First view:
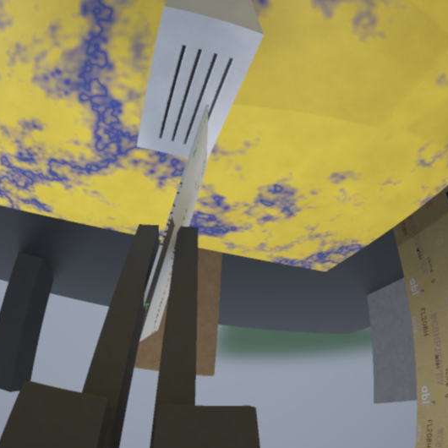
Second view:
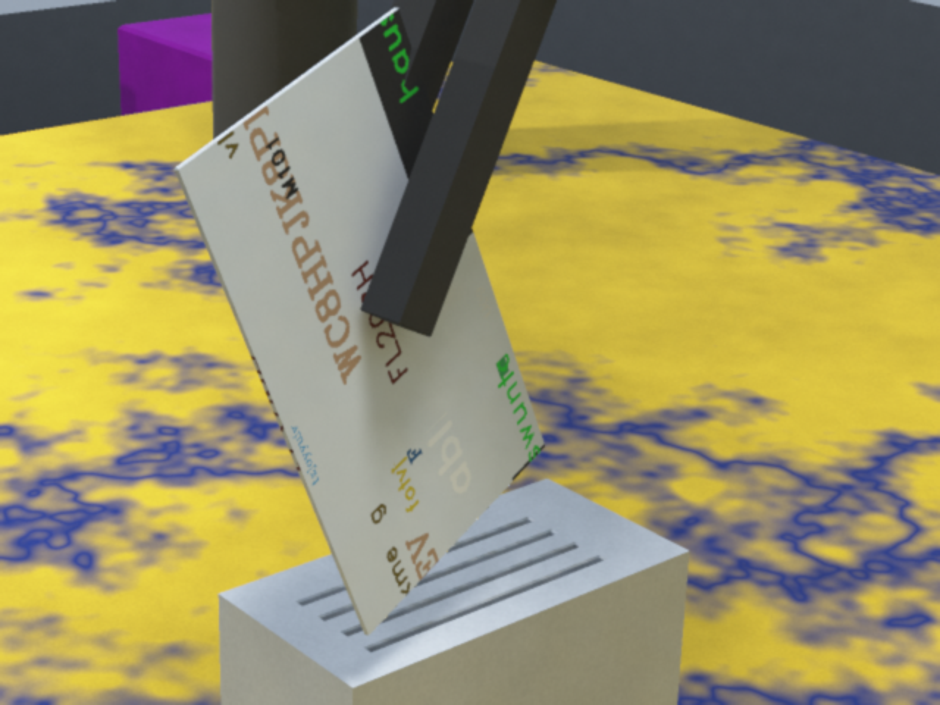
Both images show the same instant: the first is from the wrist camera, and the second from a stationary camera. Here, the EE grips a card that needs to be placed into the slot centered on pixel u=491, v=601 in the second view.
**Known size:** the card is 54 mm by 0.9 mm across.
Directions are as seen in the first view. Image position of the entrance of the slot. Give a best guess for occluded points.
[212, 107]

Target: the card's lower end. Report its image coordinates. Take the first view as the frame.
[206, 141]

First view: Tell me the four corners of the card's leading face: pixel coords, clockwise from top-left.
[206, 105], [208, 106], [206, 167], [204, 166]

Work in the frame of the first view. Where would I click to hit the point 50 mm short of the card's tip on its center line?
[173, 248]

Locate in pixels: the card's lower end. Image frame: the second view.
[459, 536]

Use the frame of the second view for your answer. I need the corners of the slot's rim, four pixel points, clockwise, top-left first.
[370, 645], [595, 557], [601, 560], [375, 649]

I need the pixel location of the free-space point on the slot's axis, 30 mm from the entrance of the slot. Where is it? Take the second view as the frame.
[496, 447]

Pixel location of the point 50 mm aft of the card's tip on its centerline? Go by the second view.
[367, 287]

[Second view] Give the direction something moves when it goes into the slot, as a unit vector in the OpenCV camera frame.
[-0.03, 0.93, 0.37]

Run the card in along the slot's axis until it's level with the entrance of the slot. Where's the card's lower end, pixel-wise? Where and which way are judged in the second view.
[457, 616]

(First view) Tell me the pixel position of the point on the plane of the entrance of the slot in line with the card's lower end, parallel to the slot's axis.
[208, 120]

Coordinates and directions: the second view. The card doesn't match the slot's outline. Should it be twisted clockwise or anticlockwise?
clockwise

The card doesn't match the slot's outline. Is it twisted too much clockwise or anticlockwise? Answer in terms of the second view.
anticlockwise

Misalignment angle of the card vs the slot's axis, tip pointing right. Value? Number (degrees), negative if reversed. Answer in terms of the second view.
18

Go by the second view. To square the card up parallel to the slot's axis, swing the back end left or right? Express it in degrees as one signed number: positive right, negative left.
18

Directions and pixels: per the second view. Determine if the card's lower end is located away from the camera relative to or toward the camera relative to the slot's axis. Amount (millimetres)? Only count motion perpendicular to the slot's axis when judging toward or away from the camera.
Toward, 6 mm

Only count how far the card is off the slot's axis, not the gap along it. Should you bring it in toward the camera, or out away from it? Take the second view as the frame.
Out away from it

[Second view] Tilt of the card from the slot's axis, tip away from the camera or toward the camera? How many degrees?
Away, 7°

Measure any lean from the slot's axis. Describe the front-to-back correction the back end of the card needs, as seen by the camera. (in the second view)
Leaning away from the camera

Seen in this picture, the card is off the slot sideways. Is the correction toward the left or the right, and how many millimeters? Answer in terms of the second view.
Toward the right, 6 mm

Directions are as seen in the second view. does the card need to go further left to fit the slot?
no
